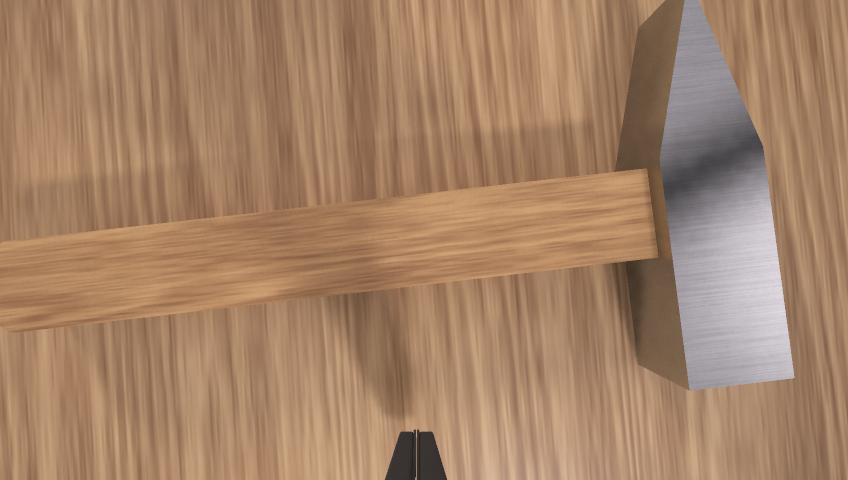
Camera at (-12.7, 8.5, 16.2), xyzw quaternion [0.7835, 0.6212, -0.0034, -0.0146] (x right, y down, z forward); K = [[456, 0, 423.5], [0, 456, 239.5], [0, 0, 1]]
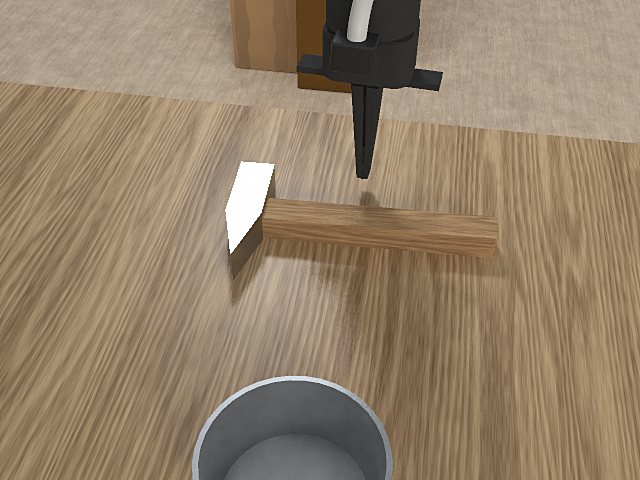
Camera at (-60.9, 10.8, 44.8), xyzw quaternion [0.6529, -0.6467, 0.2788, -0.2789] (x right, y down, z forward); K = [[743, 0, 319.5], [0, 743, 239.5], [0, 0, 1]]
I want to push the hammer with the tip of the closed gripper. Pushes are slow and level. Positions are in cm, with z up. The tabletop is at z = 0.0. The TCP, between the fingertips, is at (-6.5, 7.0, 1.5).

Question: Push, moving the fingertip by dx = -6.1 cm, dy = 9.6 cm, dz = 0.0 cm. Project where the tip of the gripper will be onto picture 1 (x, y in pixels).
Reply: (661, 199)

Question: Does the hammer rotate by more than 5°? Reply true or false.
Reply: true
